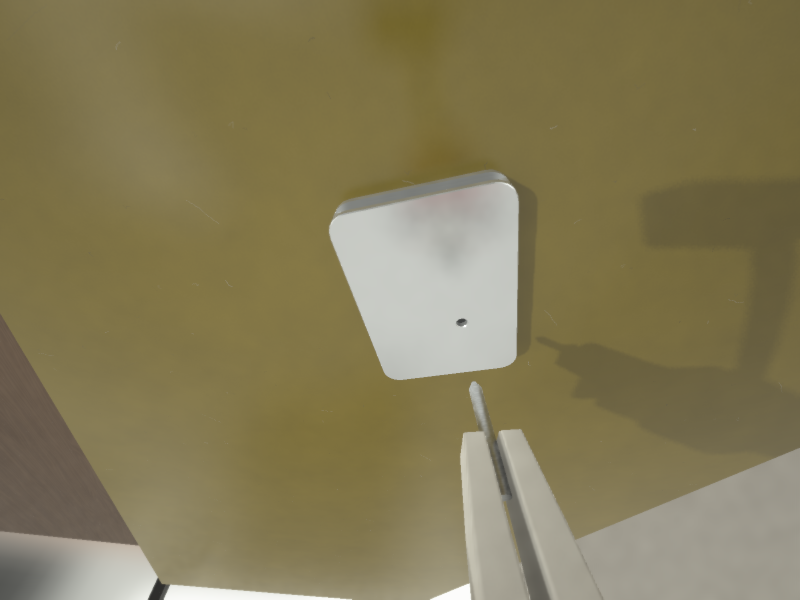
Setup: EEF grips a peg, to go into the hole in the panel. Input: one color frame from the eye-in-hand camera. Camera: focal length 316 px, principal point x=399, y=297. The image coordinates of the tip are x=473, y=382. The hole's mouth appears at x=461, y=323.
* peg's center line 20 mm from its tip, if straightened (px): x=482, y=428
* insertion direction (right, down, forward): [0.02, -0.63, 0.78]
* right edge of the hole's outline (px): x=467, y=322
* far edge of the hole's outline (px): x=462, y=326

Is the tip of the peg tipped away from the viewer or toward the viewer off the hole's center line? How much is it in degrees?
0°

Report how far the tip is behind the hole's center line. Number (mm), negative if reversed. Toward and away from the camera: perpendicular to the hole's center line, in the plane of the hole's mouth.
-2.4
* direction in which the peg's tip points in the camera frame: [-0.03, -0.62, 0.79]
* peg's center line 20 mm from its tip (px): x=485, y=428
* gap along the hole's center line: 38.1 mm
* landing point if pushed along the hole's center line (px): x=461, y=319

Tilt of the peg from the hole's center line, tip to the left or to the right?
left

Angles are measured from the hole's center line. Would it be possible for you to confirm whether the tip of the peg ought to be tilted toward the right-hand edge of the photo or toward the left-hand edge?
It ought to be tilted toward the right-hand edge.
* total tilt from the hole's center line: 3°
